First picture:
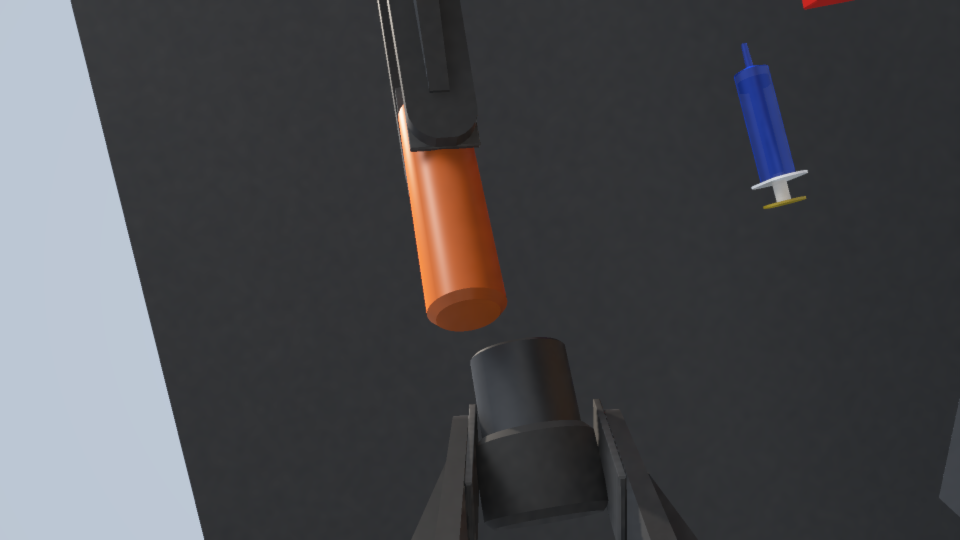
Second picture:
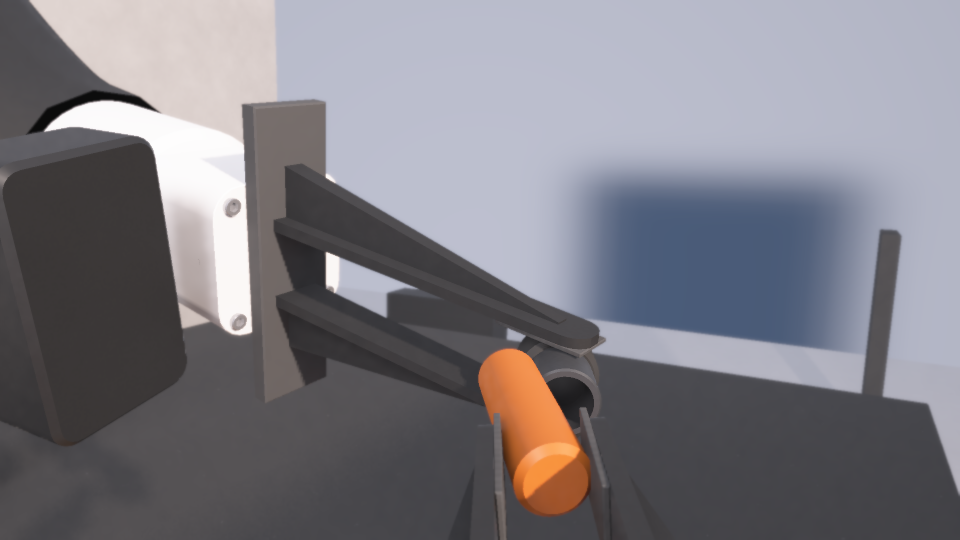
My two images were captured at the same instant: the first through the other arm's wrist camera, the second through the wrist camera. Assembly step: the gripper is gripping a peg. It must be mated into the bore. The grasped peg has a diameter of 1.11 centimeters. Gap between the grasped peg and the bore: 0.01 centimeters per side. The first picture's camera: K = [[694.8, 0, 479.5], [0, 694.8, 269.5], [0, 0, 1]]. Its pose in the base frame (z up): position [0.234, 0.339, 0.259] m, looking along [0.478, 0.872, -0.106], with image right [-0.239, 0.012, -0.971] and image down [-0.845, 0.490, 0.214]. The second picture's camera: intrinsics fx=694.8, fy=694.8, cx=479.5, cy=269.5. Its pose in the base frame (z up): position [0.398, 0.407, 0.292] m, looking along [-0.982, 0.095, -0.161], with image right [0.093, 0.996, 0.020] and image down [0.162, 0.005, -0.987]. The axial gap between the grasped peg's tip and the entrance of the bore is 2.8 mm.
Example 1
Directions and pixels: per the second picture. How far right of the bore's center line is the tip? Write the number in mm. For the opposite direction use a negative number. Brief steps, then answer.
Tip at (507, 375), bore at (564, 404)
Gap along the axis ≈ 2.8 mm
Pushed straight in, it lands at (506, 369)
Its miss has a component of 51.8 px left
Scale that way ≈ 5.22 px/mm
Offset = 51.8 / 5.22 = 9.9 mm
Final answer: -9.9

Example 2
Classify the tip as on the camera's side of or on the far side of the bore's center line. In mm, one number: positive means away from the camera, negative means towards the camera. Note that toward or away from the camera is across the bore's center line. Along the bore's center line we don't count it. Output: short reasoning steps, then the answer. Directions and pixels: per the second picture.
The second picture: tip at (507, 375), bore at (564, 404)
The first picture: tip at (468, 315), bore at (517, 352)
Let g be the gap along the axis, d the offset away from the second picture's camera, and s the offset to the right in the second picture
s ≈ -9.9 mm
In the second picture it looks -7.5 mm out along the axis: 0.43 g + 0.9 d + 0.08 s = -7.5
In the first picture it looks 6.0 mm out along the axis: 0.96 g - 0.08 d - 0.26 s = 6.0
Solving: g = 2.8 mm, d = -8.8 mm
Final answer: -8.8

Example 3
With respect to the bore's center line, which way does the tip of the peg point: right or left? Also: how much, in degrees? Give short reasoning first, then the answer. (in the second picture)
Tip at (507, 375)
30 mm back along its center line: (541, 453)
If it were straight, that would be at (512, 455)
The difference has a component of 29.8 px right
At about 6.89 px/mm, that's 29.8 / 6.89 = 4.3 mm
Its tail end leans asin(4.3 / 30) = 8° that way, so its tip points left
Final answer: Left, 8°
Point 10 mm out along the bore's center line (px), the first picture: (505, 291)
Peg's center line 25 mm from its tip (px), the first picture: (442, 174)
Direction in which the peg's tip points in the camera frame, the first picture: [0.17, 0.84, -0.52]
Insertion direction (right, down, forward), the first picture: [0.16, 0.91, -0.39]
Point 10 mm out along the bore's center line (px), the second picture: (570, 428)
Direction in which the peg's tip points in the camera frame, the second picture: [-0.13, -0.23, 0.96]
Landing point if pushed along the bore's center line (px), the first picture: (471, 335)
